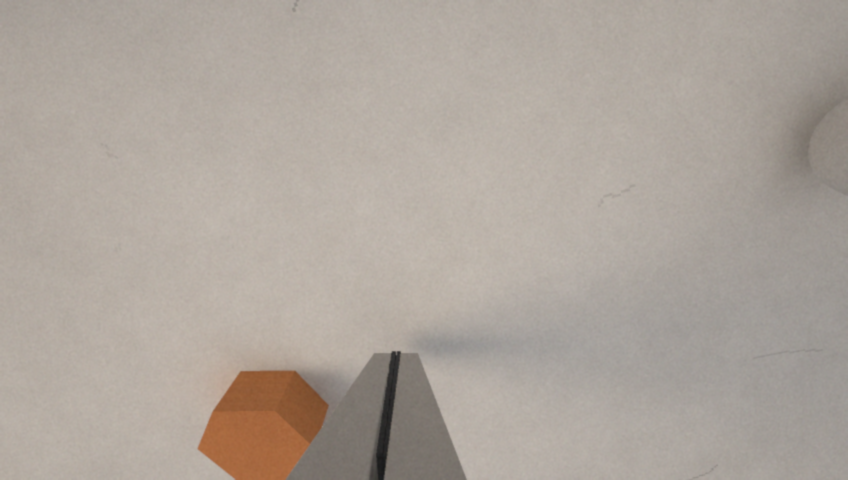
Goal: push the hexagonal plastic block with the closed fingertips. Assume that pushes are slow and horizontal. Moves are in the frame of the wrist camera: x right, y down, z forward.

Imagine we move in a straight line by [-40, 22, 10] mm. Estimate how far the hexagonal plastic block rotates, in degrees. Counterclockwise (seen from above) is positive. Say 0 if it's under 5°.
0

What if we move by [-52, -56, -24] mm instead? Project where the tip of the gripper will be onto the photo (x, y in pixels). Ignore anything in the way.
[163, 158]

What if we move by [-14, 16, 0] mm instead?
[350, 417]

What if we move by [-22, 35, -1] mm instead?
[321, 479]

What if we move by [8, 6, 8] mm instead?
[423, 372]
